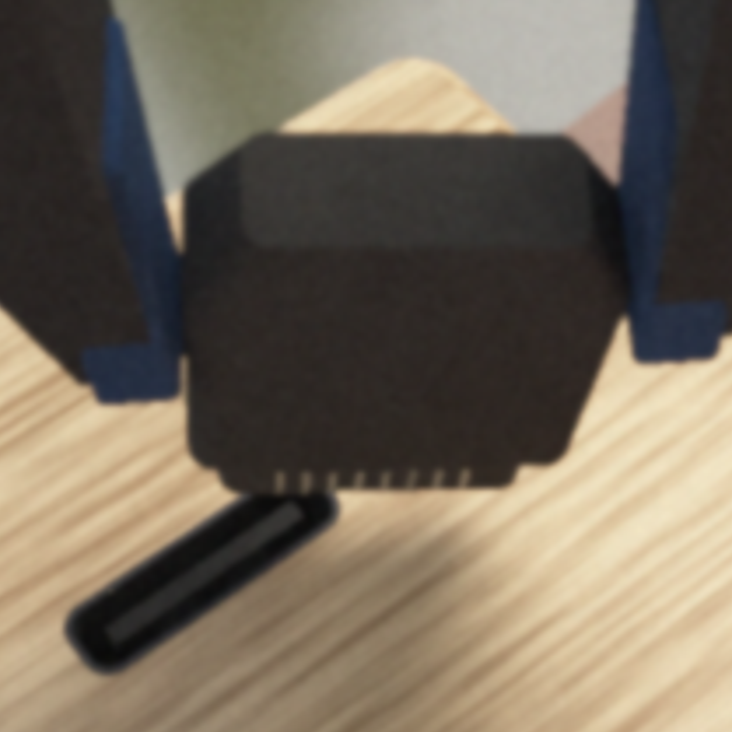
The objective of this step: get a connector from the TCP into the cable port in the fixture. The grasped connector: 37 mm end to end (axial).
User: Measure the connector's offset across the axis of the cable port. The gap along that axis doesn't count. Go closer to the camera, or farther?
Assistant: Closer.

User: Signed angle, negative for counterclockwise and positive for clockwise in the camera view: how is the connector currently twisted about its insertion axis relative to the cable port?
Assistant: 34°

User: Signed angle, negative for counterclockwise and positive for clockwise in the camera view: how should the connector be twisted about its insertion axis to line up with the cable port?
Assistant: -34°

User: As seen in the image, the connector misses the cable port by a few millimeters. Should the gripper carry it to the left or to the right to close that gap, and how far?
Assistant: To the left, 14 mm

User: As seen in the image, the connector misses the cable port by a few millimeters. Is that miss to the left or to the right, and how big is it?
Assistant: To the right, 14 mm

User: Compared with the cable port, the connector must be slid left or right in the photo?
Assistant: Left

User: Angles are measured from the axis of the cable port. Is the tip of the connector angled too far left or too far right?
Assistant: Too far left

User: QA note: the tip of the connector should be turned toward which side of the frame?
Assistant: Right

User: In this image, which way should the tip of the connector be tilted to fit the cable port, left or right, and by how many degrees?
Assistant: Right, 6 degrees

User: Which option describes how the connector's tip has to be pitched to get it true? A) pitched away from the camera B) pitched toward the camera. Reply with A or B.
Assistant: B
